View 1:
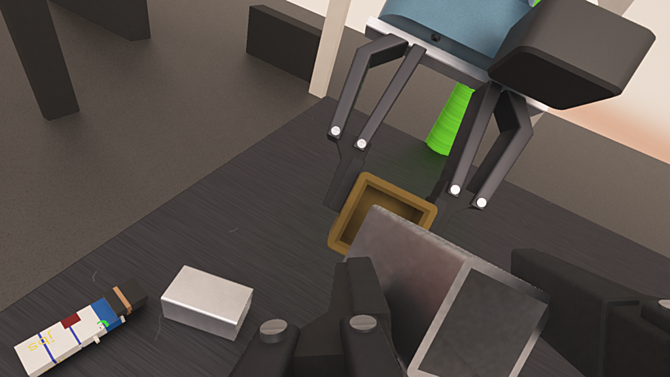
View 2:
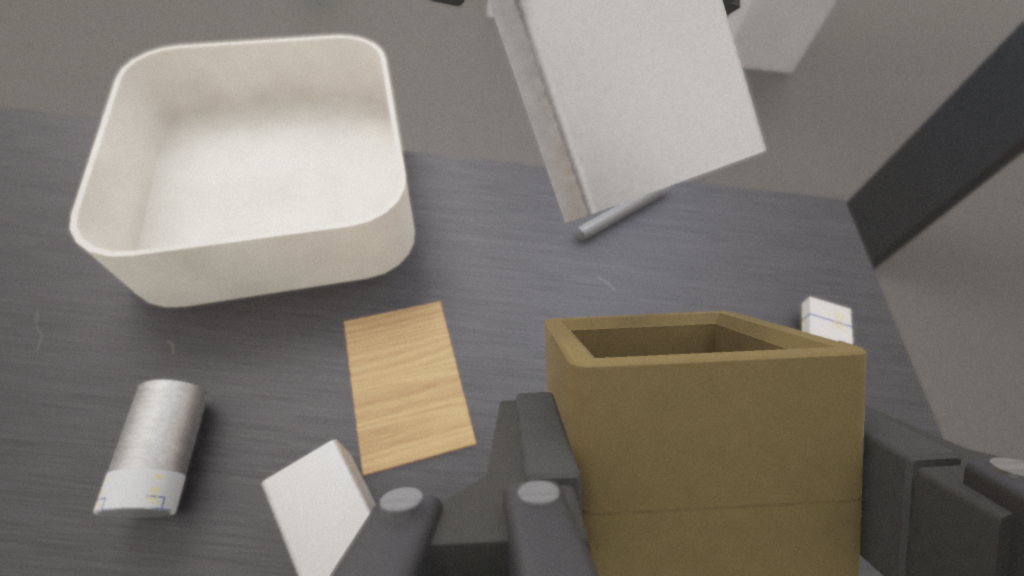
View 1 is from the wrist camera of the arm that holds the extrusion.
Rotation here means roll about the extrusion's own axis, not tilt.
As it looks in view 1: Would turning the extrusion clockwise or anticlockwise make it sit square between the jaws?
Anticlockwise

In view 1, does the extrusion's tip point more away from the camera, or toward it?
Away

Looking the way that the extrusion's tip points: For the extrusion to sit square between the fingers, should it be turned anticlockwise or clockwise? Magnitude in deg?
Anticlockwise, 31°

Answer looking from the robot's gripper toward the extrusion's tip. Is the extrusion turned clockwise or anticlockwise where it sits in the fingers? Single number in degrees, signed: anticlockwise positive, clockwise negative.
-31
